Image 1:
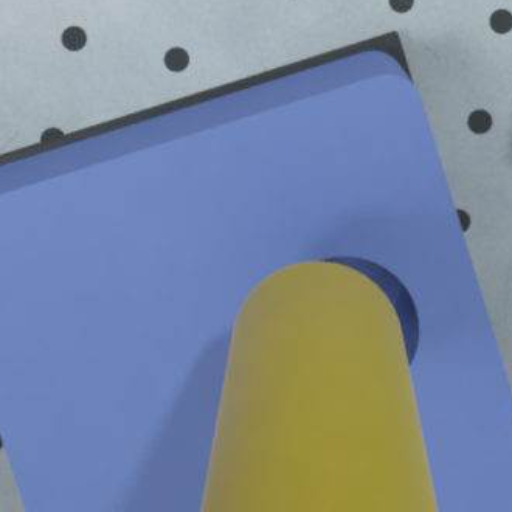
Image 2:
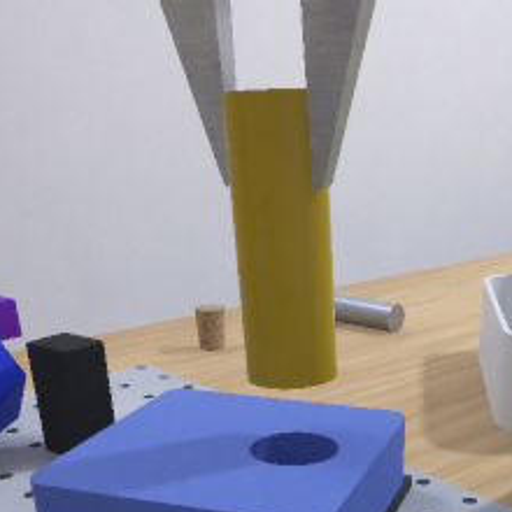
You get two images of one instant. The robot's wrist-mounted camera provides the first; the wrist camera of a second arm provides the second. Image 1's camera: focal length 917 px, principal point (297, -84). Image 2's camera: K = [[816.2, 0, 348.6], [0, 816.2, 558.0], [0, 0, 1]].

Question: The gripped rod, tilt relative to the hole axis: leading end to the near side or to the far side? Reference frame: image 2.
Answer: near side
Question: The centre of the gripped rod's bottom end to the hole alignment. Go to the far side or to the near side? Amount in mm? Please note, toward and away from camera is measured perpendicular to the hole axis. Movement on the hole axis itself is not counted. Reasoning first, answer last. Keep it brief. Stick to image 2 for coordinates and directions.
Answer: Image 2: leading end at (292, 376), hole at (294, 448)
Image 1: leading end at (317, 346), hole at (343, 331)
Let g be the gap along the axis, d the offset away from image 2's camera, and s the offset to the right in image 2
s ≈ 0.1 mm
In image 2 it looks 23.2 mm out along the axis: 0.93 g + 0.37 d = 23.2
In image 1 it looks 1.5 mm out along the axis: 0.45 g - 0.78 d - 0.44 s = 1.5
Solving: g = 20.9 mm, d = 10.1 mm
=> near side, 10.1 mm
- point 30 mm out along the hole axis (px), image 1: (358, 422)
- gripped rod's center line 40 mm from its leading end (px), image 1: (319, 504)
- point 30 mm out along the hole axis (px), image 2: (291, 357)
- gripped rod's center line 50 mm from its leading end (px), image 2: (281, 209)
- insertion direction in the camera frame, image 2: [0.00, 0.87, 0.49]
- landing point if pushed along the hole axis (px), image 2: (294, 437)
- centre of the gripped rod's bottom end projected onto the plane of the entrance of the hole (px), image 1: (311, 291)
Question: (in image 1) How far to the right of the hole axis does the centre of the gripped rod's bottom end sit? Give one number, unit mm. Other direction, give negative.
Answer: -5.1
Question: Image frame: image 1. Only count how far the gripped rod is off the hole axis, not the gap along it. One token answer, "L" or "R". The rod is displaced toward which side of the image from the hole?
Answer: L
